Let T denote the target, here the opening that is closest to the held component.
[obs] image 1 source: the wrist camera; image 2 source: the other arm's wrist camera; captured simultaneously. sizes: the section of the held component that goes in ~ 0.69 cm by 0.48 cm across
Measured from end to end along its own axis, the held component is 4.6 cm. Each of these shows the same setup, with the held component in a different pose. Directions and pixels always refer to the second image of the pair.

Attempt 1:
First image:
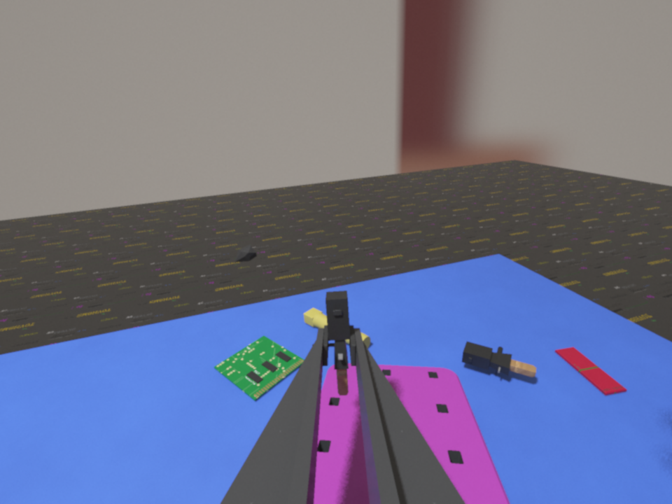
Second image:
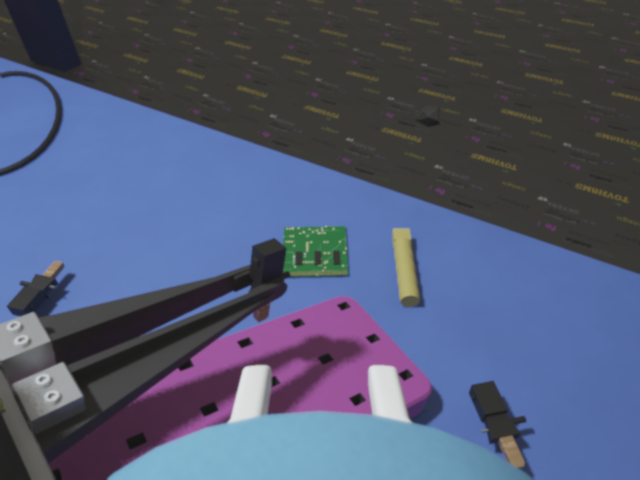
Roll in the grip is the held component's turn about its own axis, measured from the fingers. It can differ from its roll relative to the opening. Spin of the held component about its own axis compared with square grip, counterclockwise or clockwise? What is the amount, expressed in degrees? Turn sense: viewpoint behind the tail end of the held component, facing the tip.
0°

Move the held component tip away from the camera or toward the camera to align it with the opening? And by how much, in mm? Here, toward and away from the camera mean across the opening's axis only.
Away, 7 mm

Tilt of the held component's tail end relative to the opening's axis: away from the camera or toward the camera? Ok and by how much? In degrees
Away, 3°

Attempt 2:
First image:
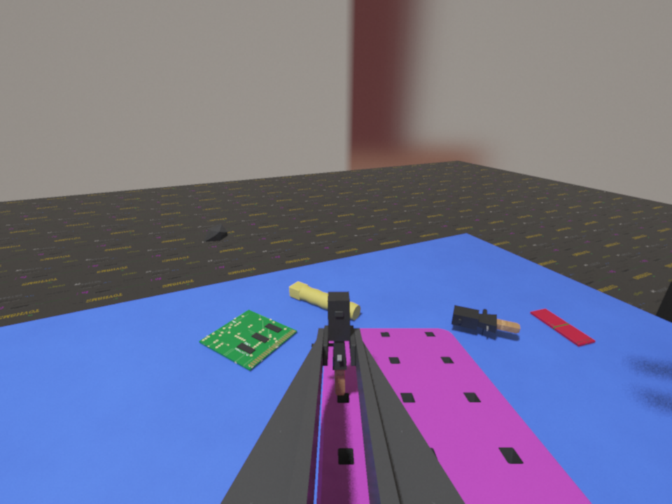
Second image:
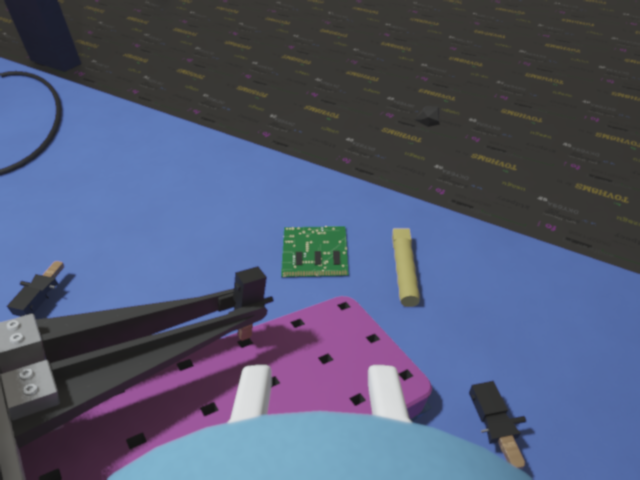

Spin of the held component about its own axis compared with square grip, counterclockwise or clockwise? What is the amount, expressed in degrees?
0°

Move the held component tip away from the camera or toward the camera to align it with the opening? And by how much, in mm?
Toward, 1 mm

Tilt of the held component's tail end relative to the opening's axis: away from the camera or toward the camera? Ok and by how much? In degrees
Away, 1°

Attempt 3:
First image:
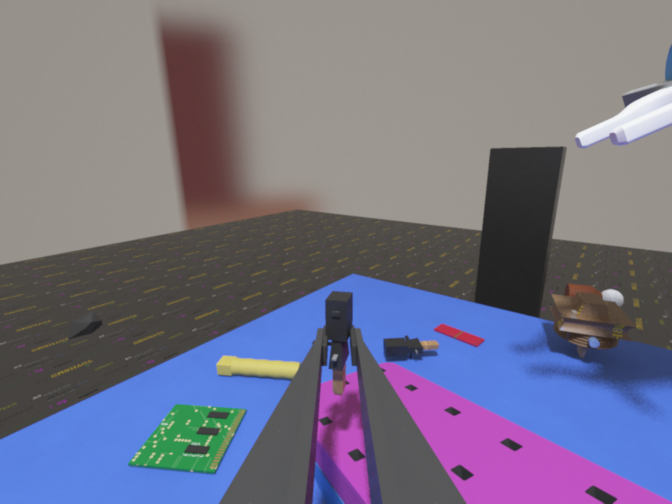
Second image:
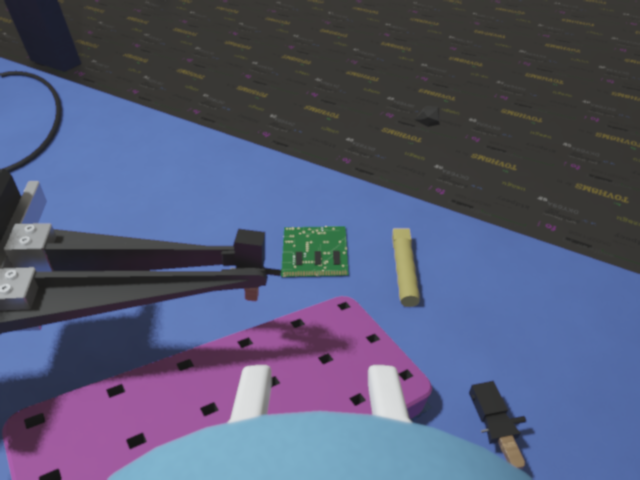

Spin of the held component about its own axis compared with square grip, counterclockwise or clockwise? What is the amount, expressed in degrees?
Clockwise, 13°

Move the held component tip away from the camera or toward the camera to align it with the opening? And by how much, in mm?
Toward, 4 mm

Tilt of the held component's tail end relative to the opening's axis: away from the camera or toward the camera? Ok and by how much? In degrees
Toward, 8°

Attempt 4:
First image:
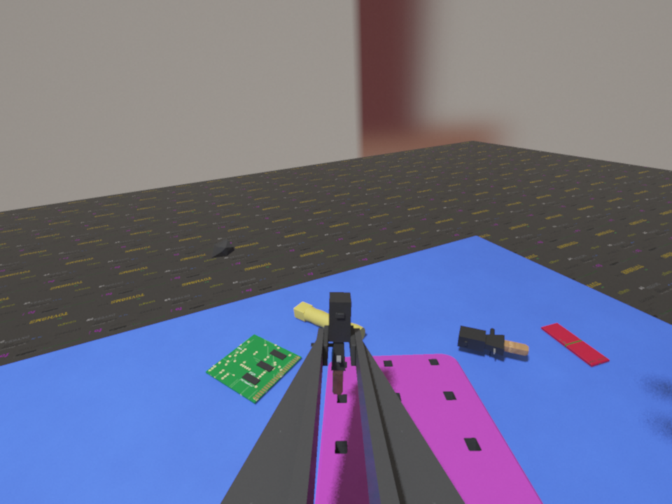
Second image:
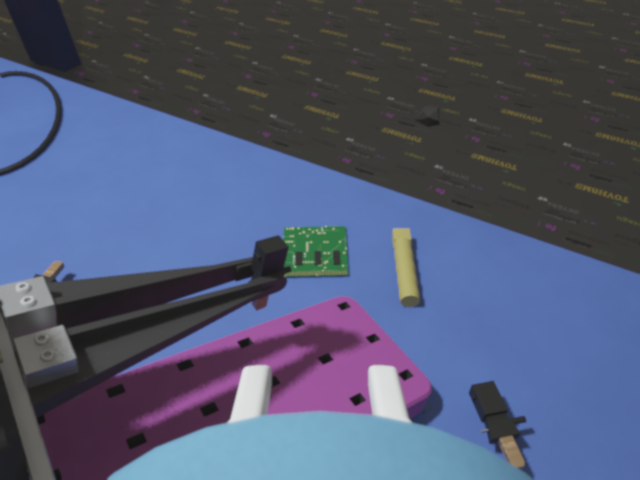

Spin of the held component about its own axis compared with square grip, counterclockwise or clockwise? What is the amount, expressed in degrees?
0°

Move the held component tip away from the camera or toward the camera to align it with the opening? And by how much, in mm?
Toward, 4 mm

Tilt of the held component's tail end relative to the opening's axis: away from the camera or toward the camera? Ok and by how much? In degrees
Toward, 4°

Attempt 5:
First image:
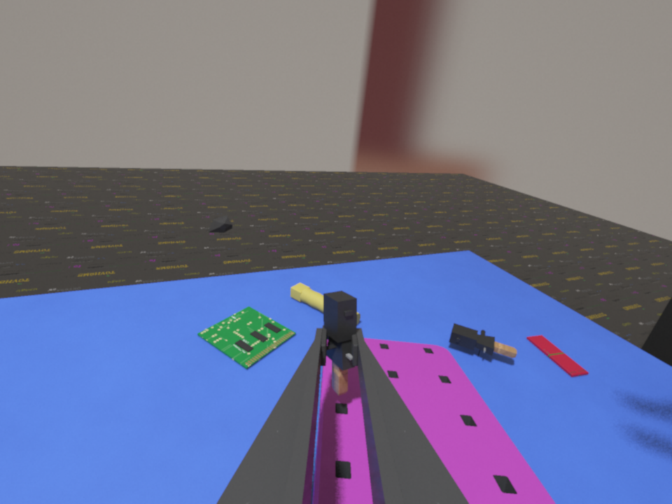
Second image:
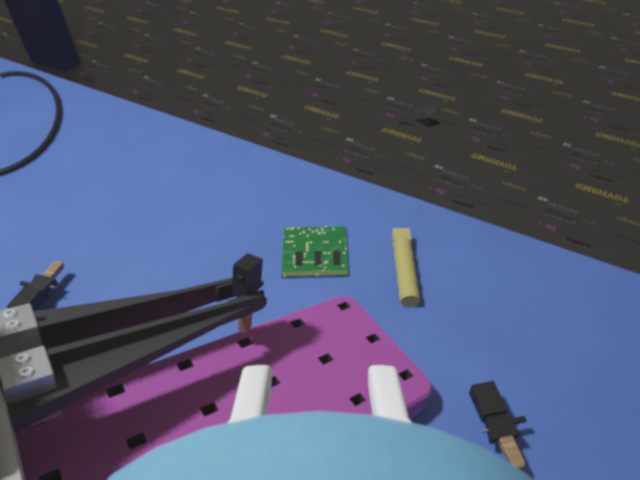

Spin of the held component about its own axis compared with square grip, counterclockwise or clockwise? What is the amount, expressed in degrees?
Counterclockwise, 29°

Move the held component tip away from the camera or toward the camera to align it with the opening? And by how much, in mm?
Toward, 1 mm

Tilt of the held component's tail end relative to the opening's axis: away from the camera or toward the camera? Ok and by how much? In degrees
Away, 5°

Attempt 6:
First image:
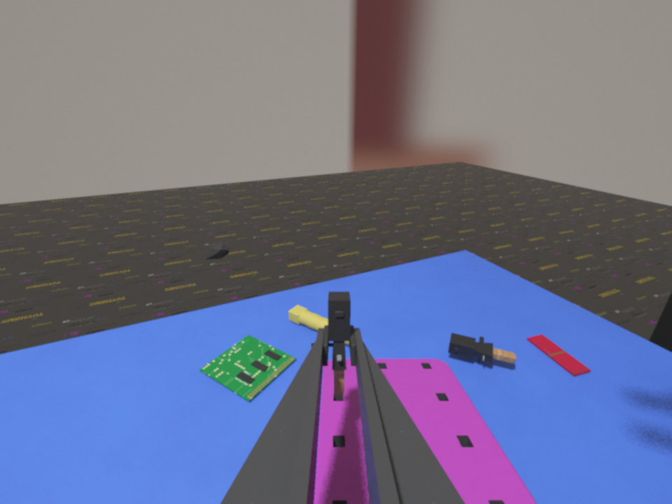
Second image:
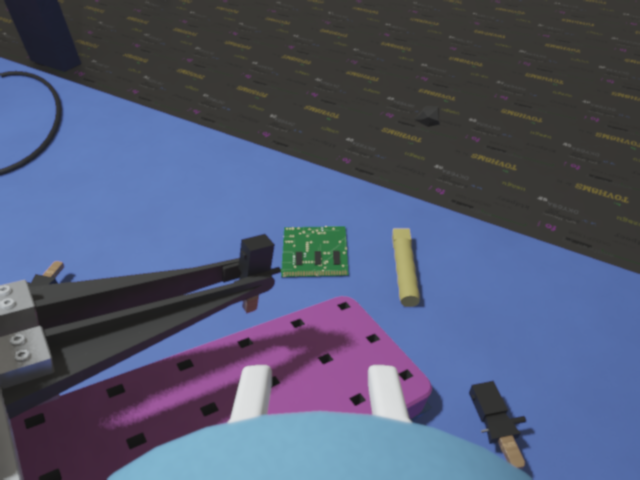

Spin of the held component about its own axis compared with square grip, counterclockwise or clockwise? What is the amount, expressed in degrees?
0°

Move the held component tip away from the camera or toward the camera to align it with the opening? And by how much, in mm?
0 mm

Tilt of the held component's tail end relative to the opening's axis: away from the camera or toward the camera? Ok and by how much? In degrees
0°
